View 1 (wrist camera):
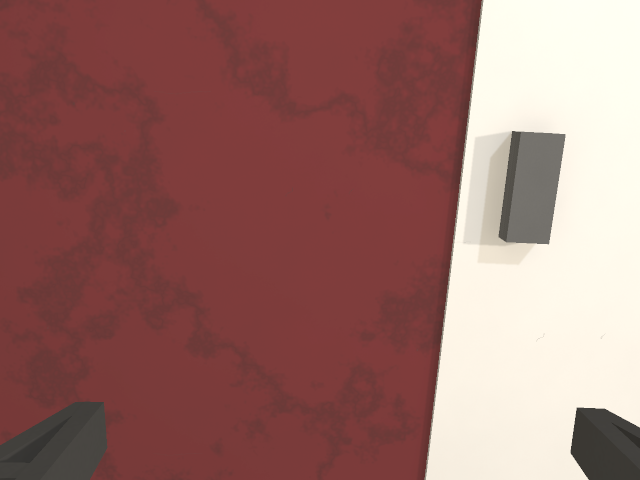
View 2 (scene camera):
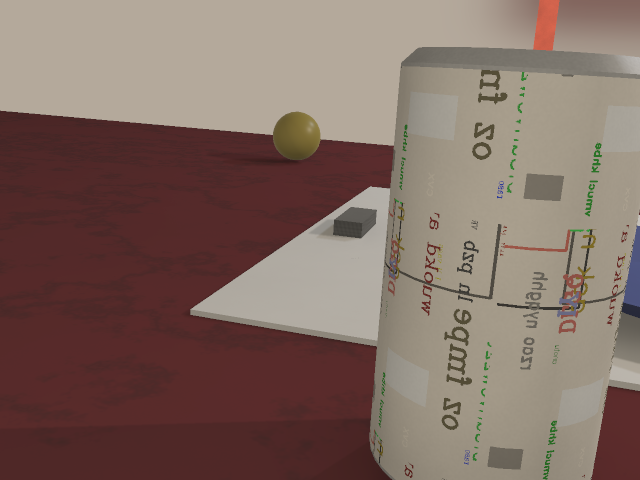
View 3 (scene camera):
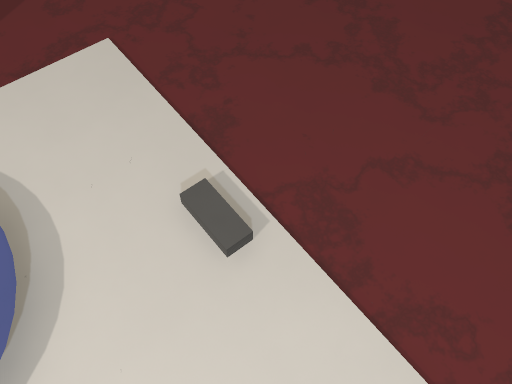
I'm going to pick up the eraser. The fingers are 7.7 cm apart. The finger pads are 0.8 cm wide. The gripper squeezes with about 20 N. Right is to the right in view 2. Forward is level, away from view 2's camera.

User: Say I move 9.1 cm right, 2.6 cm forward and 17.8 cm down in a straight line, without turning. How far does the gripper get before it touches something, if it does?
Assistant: All the way
